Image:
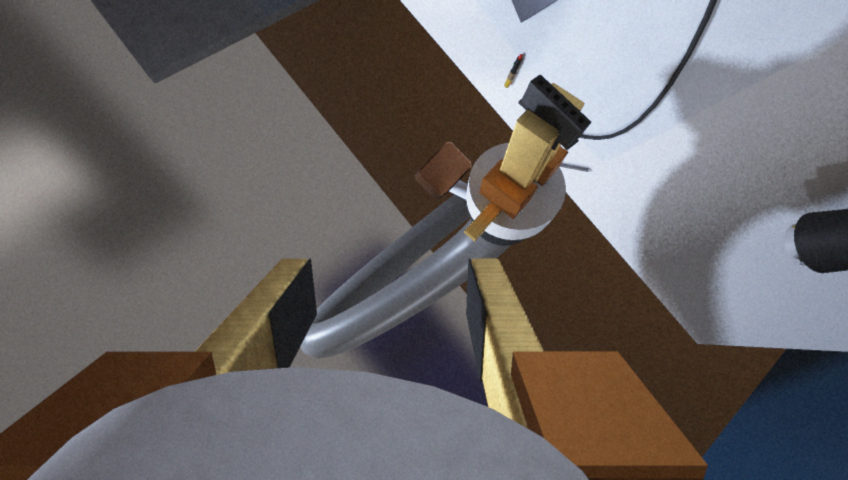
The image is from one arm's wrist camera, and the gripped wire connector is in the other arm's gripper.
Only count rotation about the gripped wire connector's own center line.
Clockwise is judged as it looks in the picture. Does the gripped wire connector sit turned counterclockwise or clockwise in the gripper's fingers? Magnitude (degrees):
8 degrees clockwise
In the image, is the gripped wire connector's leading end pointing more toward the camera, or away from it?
toward
